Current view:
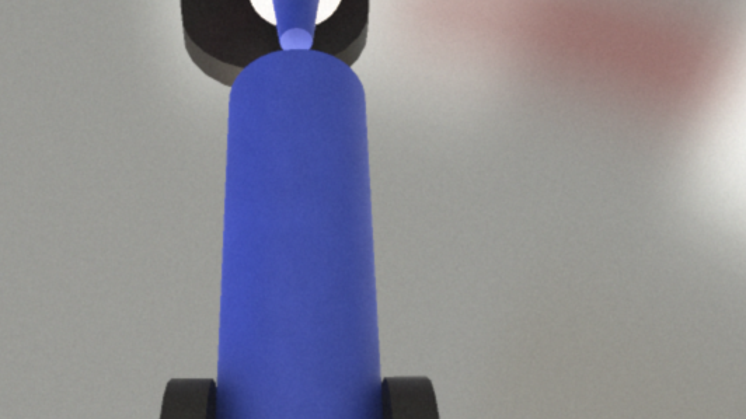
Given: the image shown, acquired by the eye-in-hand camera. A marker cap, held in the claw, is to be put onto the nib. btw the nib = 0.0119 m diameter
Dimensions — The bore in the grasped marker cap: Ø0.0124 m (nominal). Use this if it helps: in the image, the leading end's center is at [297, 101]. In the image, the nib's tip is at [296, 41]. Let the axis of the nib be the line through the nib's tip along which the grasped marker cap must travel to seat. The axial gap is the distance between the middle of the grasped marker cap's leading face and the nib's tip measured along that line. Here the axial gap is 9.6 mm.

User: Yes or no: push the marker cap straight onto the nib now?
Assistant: Yes. It's lined up and straight, so push it straight on.
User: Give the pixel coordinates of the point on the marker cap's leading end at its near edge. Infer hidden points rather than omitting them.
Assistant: [296, 46]
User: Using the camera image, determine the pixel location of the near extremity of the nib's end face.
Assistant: [296, 28]
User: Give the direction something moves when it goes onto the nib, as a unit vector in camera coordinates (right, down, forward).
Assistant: [0.01, -0.83, 0.55]
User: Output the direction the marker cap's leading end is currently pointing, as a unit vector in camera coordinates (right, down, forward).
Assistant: [0.01, -0.83, 0.56]
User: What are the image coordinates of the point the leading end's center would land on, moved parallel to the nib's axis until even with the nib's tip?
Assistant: [296, 41]
